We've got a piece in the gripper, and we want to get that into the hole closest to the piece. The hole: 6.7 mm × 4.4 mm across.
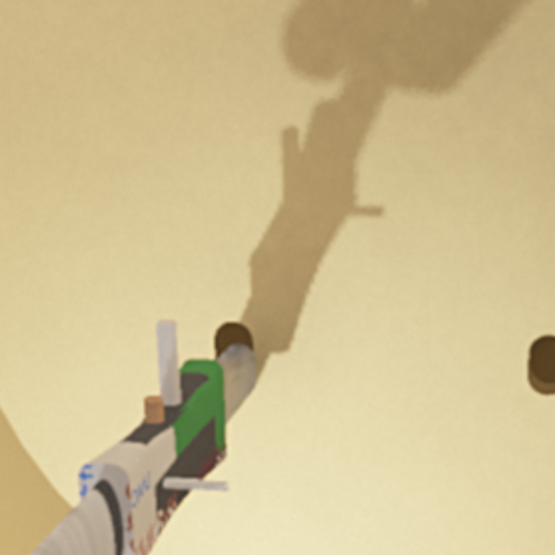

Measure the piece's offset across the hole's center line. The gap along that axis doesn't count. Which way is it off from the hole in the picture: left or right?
Right
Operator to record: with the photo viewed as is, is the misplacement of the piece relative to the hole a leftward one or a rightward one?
Rightward
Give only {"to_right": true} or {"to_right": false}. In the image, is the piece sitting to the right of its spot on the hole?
{"to_right": true}
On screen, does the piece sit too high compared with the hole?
No
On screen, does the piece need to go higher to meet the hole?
Yes
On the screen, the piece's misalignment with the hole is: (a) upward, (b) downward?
(b) downward
